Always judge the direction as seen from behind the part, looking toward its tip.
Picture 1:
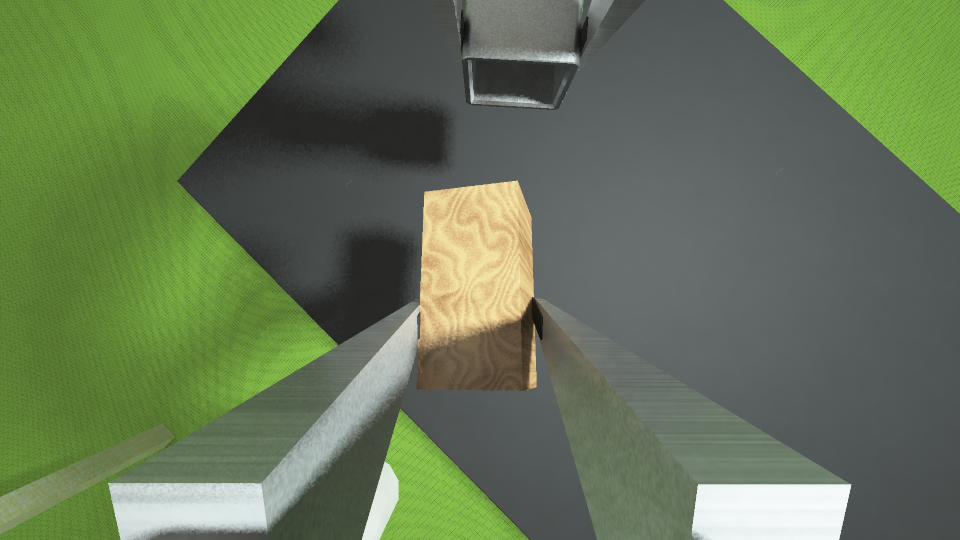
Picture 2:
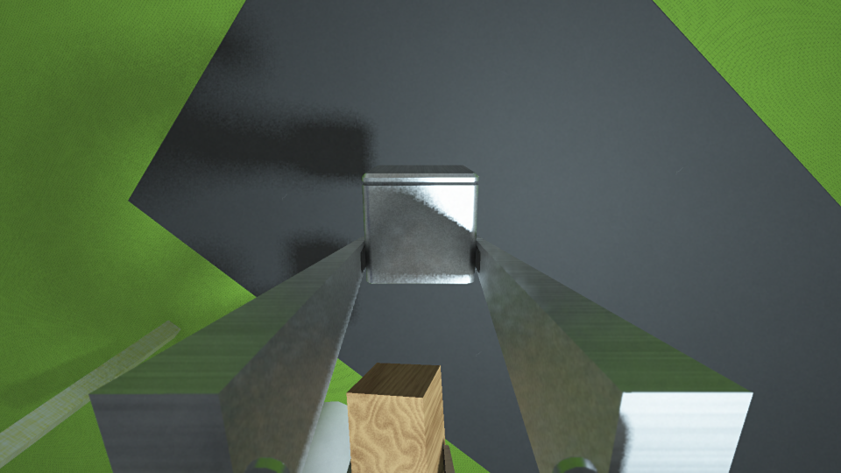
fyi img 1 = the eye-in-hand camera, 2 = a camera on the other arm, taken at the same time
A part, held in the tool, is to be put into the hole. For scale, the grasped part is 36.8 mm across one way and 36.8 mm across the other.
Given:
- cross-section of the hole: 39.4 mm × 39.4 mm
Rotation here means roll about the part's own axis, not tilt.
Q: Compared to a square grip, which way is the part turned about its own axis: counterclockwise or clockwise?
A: Counterclockwise

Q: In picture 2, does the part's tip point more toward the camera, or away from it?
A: Toward
